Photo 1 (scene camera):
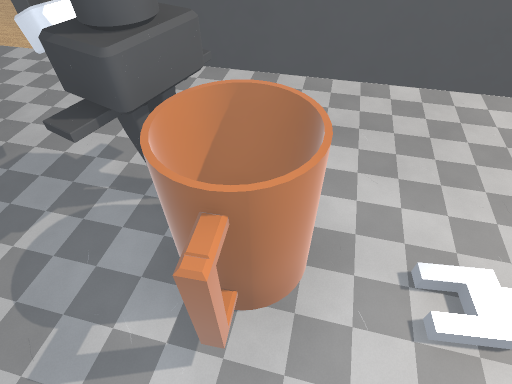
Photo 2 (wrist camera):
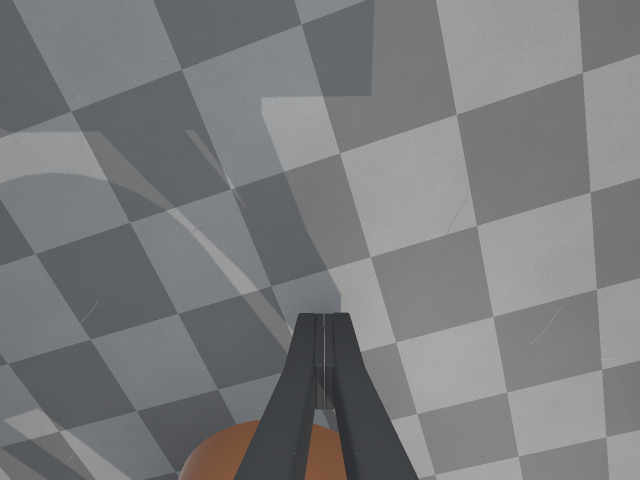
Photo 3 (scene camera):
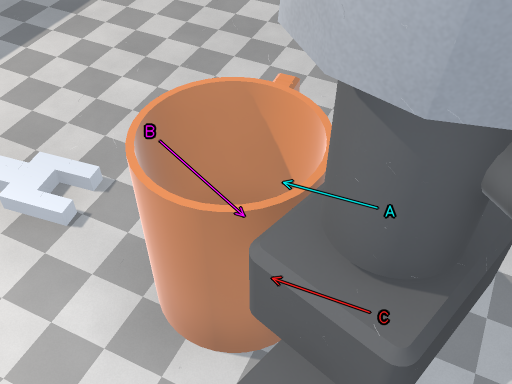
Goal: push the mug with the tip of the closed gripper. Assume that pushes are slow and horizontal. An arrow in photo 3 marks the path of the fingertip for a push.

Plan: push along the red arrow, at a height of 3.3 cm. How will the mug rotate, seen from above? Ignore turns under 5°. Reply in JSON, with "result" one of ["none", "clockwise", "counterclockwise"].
{"result": "clockwise"}
